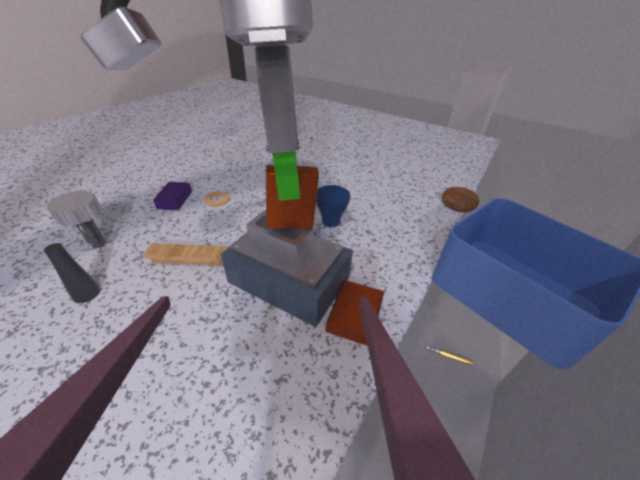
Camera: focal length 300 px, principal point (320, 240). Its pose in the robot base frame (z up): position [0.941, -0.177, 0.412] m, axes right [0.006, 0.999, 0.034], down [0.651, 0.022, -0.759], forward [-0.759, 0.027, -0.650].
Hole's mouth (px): (279, 226)
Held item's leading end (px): (290, 223)
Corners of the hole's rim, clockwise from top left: (253, 223), (265, 213), (306, 229), (294, 240)
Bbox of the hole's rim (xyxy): [253, 213, 306, 240]
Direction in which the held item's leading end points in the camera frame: [-0.10, 0.76, 0.64]
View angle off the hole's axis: 52 degrees
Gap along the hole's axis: 5.3 mm
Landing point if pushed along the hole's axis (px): (290, 226)
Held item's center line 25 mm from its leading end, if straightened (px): (289, 203)
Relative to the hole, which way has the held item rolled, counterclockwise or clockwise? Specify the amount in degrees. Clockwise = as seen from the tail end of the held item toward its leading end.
Counterclockwise, 35 degrees
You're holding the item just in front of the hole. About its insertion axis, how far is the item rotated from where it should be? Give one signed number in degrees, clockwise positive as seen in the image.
-35°
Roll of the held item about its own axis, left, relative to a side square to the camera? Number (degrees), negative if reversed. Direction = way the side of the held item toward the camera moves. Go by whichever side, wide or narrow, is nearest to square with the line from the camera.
-3
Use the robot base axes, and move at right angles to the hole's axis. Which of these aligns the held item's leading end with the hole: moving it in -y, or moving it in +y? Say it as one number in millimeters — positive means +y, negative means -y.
-11.4
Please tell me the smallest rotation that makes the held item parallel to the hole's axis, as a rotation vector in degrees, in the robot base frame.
[4, 0, 0]
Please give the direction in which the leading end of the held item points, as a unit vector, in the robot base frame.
[0.00, -0.07, -1.00]
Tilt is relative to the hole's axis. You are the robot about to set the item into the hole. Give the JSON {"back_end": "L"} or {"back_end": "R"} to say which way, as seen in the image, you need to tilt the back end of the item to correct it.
{"back_end": "L"}
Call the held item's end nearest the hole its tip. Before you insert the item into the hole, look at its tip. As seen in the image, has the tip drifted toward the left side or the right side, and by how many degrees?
The left side, 4 degrees
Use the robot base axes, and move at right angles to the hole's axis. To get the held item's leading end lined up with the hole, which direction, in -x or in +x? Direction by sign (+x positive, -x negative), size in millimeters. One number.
-0.3
